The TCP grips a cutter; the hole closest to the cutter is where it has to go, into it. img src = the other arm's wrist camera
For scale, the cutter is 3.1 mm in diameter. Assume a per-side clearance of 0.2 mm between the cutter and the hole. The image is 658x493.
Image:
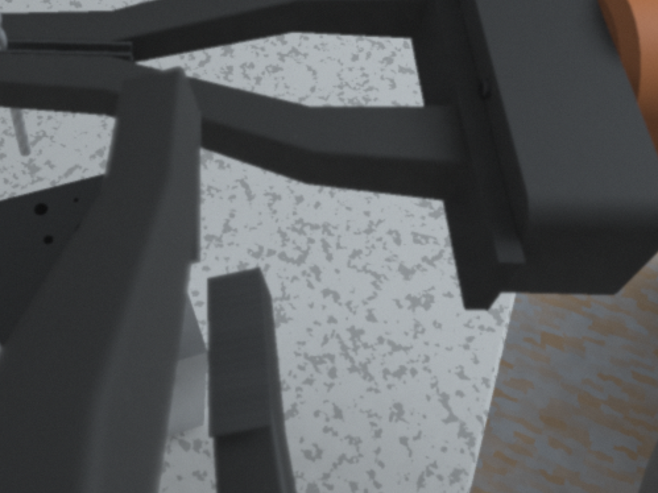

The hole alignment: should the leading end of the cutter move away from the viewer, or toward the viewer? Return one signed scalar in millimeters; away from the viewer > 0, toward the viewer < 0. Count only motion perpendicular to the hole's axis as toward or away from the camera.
0.6

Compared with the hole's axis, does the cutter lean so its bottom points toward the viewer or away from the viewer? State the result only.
Toward

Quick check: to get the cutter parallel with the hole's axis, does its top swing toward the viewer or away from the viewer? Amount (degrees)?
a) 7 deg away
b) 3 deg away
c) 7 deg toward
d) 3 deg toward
c

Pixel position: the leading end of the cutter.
(25,152)

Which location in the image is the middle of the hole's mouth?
(48,239)

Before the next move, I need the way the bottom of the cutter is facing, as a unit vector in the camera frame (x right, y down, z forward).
[0.02, 0.69, 0.73]

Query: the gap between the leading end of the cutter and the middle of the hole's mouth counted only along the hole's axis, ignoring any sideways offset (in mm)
51.4 mm

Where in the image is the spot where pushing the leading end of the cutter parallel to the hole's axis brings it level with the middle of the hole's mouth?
(49,241)
